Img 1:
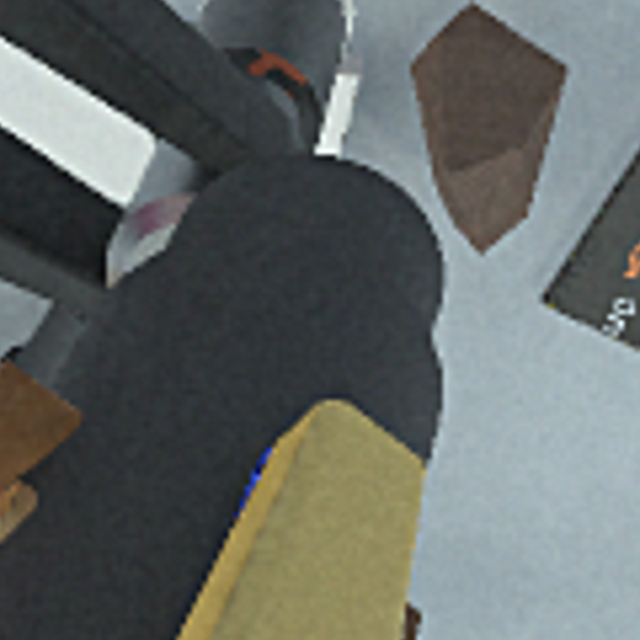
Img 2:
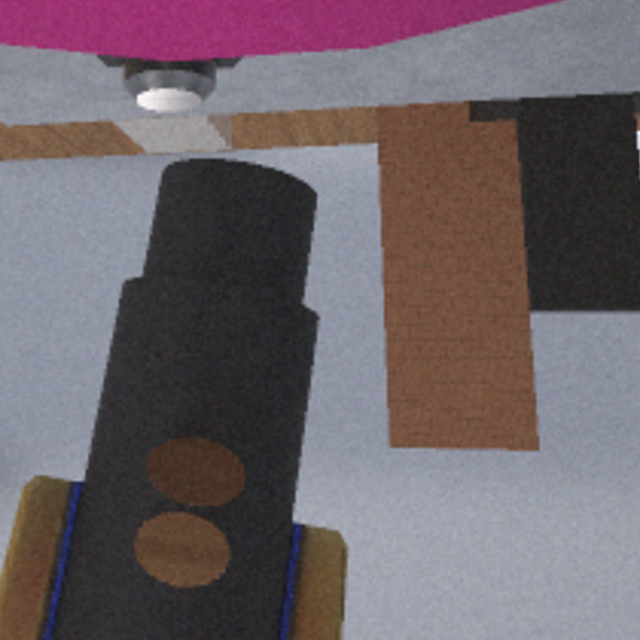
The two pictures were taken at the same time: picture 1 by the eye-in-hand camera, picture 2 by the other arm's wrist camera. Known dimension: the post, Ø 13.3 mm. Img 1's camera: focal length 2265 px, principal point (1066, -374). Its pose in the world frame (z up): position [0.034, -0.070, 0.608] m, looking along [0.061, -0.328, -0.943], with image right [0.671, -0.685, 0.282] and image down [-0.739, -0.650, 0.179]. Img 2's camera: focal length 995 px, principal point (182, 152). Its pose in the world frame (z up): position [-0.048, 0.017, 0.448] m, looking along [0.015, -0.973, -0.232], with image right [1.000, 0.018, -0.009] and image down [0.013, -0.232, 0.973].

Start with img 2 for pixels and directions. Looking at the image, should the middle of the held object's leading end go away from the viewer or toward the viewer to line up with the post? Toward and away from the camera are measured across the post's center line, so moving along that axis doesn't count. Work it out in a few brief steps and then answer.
Img 2: leading end at (239, 185), post at (169, 100)
Img 1: leading end at (306, 274), post at (182, 274)
Let g be the gap along the axis, d the offset away from img 2's camera, and s the offset to the right in img 2
s ≈ 10.2 mm
In img 2 it looks 12.1 mm out along the axis: 0.93 g + 0.36 d - 0.01 s = 12.1
In img 1 it looks 9.5 mm across the axis (right is positive): 0.94 d + 0.34 s = 9.5
Solving: g = 10.6 mm, d = 6.4 mm
Final answer: Toward

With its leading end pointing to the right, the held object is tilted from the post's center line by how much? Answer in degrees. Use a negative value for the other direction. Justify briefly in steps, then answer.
Leading end at (239, 185)
50 mm back along its center line: (179, 549)
If it were straight, that would be at (242, 555)
The difference has a component of 63.2 px to the left
At about 7.72 px/mm, that's 63.2 / 7.72 = 8.2 mm
Its tail end leans asin(8.2 / 50) = 9° that way, so its leading end points to the right
Final answer: 9

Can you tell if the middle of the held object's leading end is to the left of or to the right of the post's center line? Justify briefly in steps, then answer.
Leading end at (239, 185), post at (169, 100)
Gap along the axis ≈ 10.6 mm
Pushed straight on, it lands at (239, 116)
Its miss has a component of 70.0 px to the right
Scale that way ≈ 6.88 px/mm
Offset = 70.0 / 6.88 = 10.2 mm
Final answer: Right

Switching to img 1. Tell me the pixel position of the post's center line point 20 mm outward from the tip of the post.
(143, 376)

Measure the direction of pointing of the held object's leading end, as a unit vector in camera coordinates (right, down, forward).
[-0.11, -0.24, 0.96]

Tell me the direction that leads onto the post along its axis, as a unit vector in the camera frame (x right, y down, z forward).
[-0.23, -0.13, 0.97]

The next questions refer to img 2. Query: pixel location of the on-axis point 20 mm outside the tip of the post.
(166, 237)

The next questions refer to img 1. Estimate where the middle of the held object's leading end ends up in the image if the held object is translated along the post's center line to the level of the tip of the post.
(318, 226)
